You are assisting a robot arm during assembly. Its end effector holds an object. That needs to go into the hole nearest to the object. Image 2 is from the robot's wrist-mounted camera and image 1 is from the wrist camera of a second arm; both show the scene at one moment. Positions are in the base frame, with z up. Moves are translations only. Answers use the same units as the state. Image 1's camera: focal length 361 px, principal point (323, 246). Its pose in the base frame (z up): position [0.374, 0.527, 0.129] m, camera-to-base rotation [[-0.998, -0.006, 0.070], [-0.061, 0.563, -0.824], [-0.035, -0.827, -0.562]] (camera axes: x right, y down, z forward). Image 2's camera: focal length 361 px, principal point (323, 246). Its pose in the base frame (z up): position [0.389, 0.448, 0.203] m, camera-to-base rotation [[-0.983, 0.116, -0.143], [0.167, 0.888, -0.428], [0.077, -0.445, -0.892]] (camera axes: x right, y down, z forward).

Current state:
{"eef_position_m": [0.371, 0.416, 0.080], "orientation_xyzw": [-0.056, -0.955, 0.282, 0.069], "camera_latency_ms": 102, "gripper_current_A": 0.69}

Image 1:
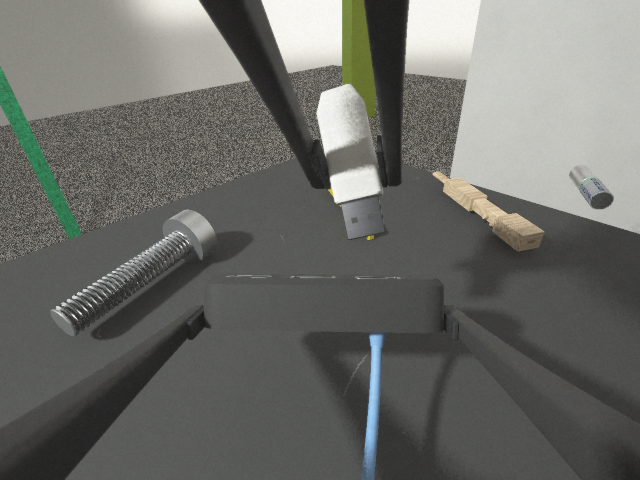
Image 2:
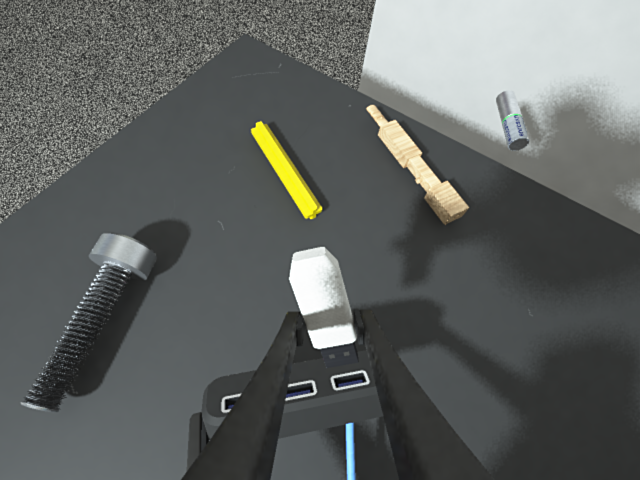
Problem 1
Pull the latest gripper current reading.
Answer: 0.69 A
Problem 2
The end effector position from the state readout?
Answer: [0.371, 0.416, 0.080]
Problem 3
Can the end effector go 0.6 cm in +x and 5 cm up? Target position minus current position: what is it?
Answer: [0.006, 0.000, 0.050]
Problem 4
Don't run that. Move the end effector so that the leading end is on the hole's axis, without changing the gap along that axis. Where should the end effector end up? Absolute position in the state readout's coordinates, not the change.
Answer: [0.368, 0.414, 0.079]
